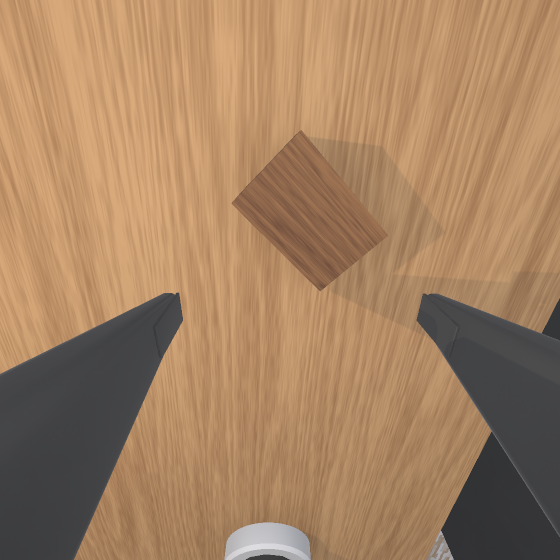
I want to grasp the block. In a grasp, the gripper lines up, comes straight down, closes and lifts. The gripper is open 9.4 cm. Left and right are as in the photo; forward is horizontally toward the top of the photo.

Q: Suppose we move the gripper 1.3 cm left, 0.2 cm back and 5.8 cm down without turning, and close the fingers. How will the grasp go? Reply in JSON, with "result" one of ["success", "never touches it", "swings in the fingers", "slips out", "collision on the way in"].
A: {"result": "slips out"}

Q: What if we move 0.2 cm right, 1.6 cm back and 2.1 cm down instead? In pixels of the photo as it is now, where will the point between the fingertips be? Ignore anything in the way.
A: (301, 315)

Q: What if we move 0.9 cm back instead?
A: (300, 325)

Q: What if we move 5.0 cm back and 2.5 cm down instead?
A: (294, 363)

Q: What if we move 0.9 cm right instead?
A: (323, 306)
